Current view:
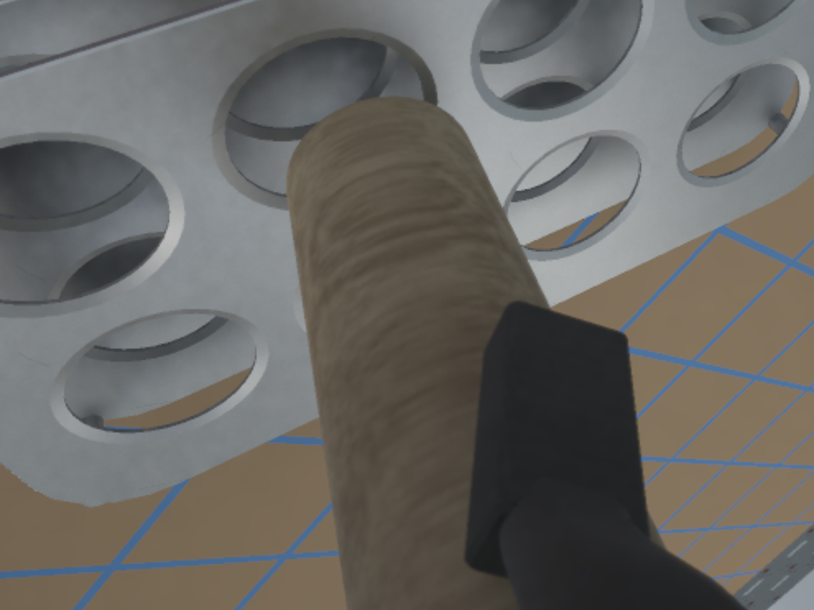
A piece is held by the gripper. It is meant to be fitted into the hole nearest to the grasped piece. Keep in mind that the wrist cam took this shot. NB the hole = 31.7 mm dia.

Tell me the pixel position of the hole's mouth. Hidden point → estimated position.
[331, 126]

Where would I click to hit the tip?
[383, 177]

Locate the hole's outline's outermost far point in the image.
[363, 188]

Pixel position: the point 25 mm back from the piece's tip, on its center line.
[416, 282]

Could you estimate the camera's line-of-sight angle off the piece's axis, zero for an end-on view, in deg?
37.3

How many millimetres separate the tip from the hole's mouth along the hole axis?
6.8 mm

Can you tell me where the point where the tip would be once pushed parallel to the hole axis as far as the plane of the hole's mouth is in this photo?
[370, 151]

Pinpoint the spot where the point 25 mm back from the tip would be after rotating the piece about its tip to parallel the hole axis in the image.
[440, 290]

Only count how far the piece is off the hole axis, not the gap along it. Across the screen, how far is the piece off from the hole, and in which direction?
3.8 mm to the right

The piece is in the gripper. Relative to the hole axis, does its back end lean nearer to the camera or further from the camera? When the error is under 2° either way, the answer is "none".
Nearer

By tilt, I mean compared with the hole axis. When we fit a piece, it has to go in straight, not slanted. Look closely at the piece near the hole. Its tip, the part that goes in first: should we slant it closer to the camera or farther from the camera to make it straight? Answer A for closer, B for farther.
A

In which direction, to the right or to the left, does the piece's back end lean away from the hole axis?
Left

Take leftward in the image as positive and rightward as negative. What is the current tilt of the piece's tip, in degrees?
-5.7°

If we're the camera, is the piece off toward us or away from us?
away from us
